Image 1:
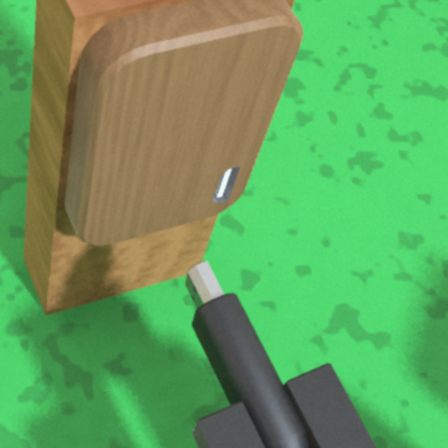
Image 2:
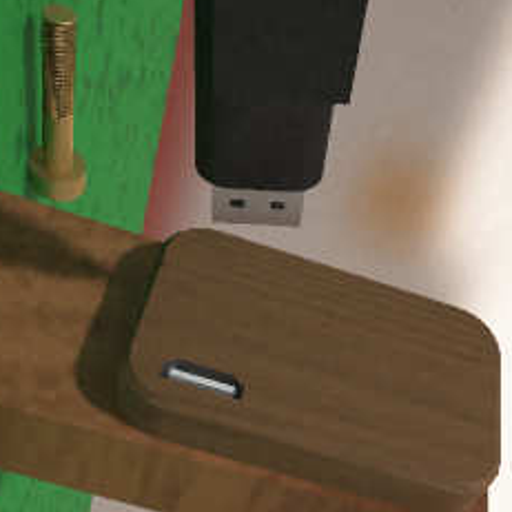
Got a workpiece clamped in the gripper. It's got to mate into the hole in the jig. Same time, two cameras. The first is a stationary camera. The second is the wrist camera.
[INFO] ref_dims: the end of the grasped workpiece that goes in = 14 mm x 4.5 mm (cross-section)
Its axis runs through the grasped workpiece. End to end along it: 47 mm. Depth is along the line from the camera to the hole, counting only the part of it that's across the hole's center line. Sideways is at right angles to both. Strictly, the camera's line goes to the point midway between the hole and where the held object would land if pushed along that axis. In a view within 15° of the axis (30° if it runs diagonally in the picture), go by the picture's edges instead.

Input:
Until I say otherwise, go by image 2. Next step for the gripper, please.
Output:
Swing the workpiece's rear end 9° right and 4° farther from the camera, pivoting on its tip. Roll it 11° clockwise, as seen from its rear end. Shift the workpiece 1.0 mm left and 17.8 mm closer to the camera. Then slide it straight in.
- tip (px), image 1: (194, 273)
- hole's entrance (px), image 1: (225, 186)
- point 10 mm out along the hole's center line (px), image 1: (243, 218)
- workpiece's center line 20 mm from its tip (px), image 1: (235, 353)
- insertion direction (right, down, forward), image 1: [-0.33, -0.79, 0.52]
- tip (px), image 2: (255, 215)
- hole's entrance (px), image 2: (203, 377)
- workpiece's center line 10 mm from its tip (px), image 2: (259, 163)
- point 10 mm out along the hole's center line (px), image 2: (214, 338)
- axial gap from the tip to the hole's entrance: 20.7 mm
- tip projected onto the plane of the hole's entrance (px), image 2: (229, 306)
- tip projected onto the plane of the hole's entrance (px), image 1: (158, 201)
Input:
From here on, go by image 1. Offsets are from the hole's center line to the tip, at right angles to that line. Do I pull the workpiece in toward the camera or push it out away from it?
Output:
Push it out away from the camera, 8.4 mm.
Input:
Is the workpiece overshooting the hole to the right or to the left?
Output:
left
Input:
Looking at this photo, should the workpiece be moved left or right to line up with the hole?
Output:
It should be moved right.
